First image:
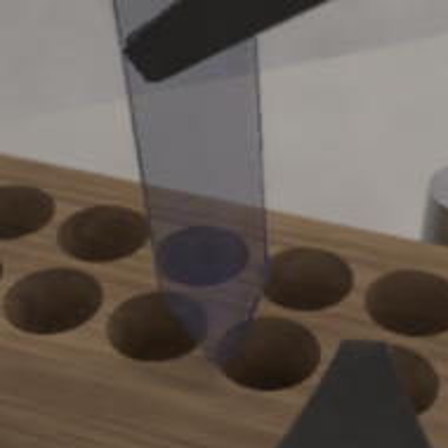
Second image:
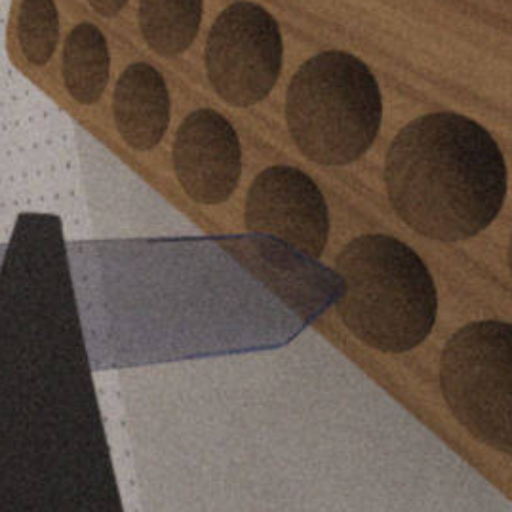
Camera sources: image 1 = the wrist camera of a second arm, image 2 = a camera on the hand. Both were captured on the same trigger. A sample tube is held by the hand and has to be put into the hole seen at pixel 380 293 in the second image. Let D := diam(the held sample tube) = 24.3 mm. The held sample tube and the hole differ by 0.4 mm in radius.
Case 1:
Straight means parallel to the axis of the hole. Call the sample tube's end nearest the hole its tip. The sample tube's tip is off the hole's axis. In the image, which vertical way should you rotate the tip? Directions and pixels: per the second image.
Up
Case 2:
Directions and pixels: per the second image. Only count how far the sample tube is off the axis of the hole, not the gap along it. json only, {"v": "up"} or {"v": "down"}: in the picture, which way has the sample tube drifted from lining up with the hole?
{"v": "up"}
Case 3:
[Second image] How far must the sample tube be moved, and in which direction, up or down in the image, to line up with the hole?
3.8 mm down
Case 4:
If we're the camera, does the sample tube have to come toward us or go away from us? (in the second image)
toward us
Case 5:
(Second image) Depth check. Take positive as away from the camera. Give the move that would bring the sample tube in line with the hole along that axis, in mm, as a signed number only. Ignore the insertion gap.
-10.5
